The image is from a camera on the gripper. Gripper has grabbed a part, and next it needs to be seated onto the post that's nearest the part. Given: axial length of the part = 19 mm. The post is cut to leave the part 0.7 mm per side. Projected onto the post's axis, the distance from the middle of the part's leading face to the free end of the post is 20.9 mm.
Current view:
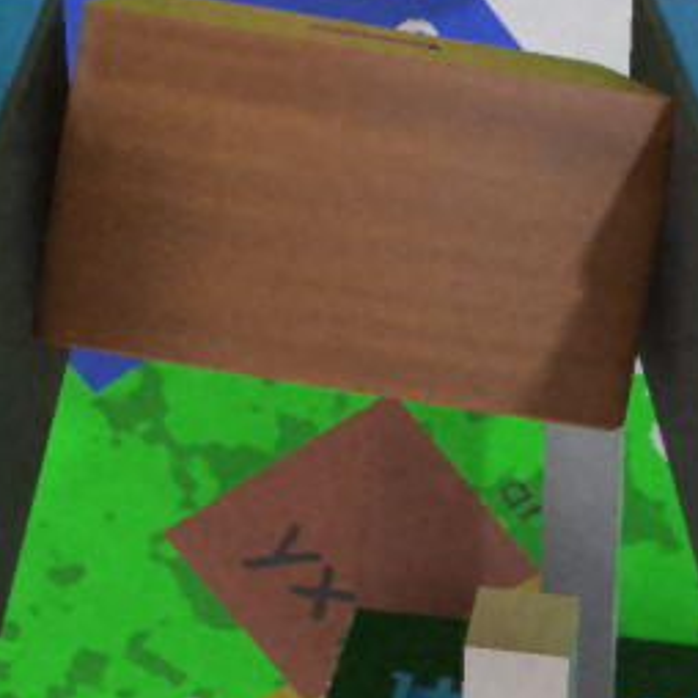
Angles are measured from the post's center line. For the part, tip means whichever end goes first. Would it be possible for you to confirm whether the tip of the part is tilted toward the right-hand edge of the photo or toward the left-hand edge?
It is tilted toward the left-hand edge.
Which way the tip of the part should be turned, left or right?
It should be turned to the right.
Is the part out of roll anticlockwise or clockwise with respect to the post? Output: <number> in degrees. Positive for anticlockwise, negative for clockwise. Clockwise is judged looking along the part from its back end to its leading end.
12
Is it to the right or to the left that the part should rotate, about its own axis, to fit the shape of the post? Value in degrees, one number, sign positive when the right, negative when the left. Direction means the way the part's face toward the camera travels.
-12
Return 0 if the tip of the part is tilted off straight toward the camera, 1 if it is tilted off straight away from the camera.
0
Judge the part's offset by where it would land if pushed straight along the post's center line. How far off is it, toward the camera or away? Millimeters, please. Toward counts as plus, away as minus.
-0.7 mm
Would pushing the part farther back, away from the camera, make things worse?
Yes
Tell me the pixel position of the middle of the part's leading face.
[325, 329]
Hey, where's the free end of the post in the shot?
[522, 621]
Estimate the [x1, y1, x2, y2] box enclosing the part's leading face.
[26, 245, 628, 436]
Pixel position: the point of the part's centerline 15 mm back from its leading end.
[365, 93]
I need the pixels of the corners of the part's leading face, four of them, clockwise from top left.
[88, 245], [551, 319], [628, 436], [26, 342]
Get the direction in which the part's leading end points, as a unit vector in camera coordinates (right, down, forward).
[-0.17, 0.98, 0.06]
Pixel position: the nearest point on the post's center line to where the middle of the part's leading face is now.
[530, 336]
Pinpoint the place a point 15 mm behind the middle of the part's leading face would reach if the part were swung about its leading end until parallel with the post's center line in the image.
[322, 105]
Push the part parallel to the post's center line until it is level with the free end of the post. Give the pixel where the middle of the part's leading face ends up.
[328, 612]
